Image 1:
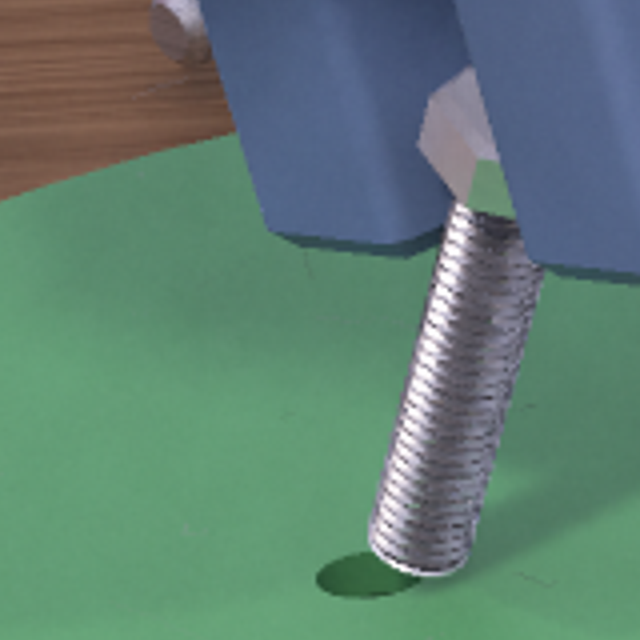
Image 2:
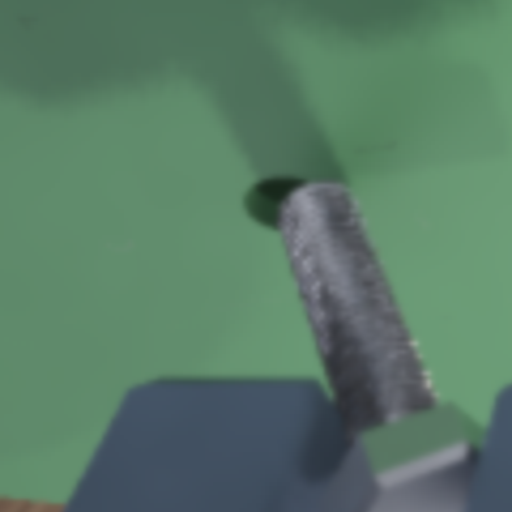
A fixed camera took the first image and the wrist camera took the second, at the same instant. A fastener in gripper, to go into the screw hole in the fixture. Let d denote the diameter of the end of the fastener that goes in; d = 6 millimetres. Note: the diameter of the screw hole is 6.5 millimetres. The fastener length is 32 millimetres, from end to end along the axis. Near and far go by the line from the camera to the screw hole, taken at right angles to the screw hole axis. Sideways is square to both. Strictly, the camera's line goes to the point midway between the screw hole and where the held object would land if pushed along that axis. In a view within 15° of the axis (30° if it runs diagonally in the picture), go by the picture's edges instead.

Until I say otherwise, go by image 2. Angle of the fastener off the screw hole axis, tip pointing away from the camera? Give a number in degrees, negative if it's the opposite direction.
15
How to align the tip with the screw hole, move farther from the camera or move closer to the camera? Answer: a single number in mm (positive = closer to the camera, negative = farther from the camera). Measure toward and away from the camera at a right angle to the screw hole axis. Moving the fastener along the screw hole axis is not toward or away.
-2.4
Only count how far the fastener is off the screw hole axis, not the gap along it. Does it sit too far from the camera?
No.
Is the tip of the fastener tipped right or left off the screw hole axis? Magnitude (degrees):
19 degrees left
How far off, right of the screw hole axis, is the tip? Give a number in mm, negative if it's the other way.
2.2
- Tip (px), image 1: [417, 546]
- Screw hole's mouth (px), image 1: [372, 574]
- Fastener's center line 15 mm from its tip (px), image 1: [469, 346]
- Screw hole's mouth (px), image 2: [287, 204]
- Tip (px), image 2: [317, 210]
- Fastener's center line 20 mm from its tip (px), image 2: [379, 385]
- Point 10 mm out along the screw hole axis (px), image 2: [257, 307]
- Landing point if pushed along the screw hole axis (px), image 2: [322, 190]
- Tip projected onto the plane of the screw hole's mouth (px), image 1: [422, 580]
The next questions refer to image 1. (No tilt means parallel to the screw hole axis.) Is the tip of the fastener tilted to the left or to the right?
The tip is tilted to the left.
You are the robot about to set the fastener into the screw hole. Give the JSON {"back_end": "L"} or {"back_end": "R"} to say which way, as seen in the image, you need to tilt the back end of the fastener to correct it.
{"back_end": "L"}
